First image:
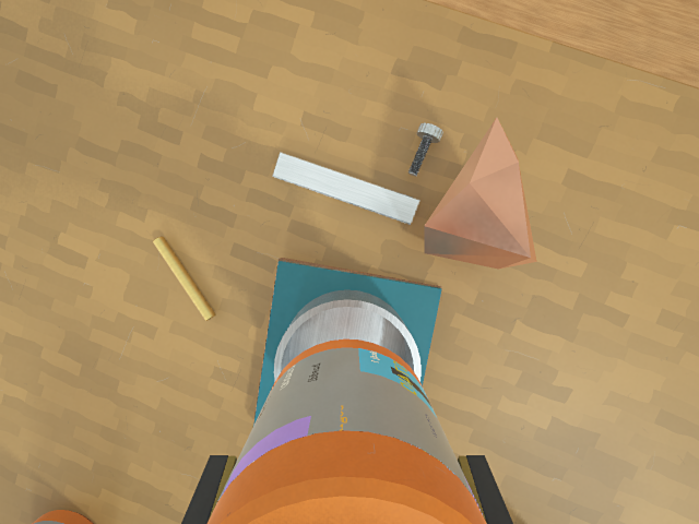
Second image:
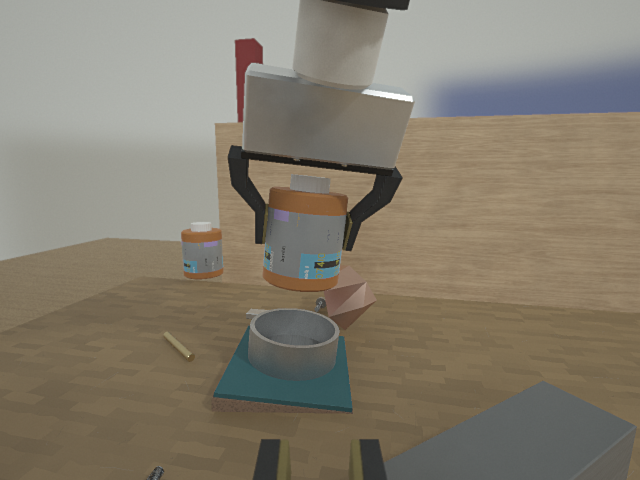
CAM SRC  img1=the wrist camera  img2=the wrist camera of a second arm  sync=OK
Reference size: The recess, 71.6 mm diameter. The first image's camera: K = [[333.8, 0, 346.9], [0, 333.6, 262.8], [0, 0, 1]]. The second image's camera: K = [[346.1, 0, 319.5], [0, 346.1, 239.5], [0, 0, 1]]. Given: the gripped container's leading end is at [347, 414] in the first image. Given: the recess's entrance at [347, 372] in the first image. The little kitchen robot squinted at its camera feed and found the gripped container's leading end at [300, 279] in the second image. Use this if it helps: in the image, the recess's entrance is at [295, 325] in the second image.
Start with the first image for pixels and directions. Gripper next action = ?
It's lined up and straight, so slide it straight in.
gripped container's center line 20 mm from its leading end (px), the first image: [347, 446]
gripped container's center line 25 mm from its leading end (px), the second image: [303, 251]
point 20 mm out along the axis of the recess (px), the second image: [297, 304]
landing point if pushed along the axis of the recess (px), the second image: [295, 325]
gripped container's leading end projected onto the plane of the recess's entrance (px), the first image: [347, 370]

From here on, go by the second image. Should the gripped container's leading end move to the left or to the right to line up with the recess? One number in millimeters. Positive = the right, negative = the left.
0
